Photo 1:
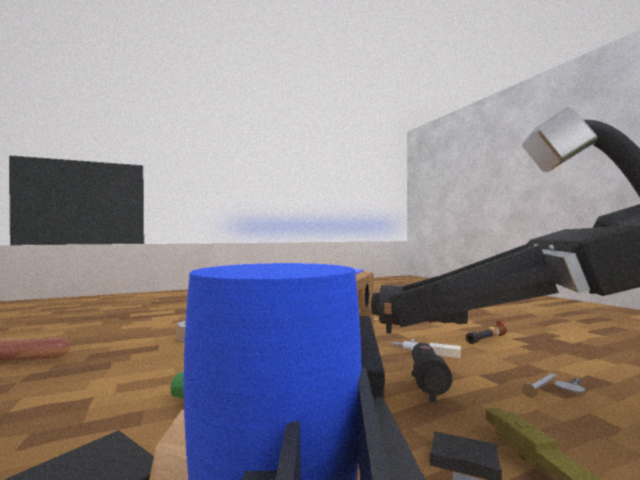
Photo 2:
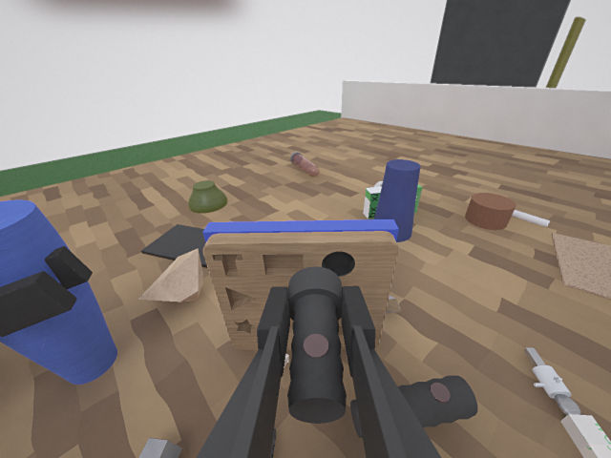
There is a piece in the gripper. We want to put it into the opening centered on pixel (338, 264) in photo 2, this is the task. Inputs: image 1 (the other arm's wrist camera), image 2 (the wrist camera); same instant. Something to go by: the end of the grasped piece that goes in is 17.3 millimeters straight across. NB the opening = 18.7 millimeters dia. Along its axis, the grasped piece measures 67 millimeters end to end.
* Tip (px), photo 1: (373, 303)
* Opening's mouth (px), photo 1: (367, 295)
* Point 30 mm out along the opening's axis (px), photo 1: (404, 297)
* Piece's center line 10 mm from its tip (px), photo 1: (386, 304)
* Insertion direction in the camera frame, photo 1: [-0.94, 0.00, 0.33]
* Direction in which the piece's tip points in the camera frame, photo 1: [-0.94, 0.00, 0.33]
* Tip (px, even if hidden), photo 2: (315, 278)
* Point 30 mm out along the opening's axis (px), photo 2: (343, 305)
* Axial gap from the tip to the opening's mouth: 7.4 mm
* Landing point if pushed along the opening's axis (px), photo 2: (314, 269)
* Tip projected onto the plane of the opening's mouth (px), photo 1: (363, 303)
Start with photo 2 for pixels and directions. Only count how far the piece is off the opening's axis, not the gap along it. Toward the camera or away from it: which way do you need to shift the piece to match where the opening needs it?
Toward
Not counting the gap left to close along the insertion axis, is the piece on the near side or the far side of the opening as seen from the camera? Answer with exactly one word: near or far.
far
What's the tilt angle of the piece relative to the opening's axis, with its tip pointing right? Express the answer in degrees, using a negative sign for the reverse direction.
0
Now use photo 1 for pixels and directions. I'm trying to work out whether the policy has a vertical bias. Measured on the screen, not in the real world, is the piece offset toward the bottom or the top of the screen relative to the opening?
Bottom
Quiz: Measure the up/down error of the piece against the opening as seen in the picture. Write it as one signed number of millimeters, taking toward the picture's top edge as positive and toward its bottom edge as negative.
-6.2 mm
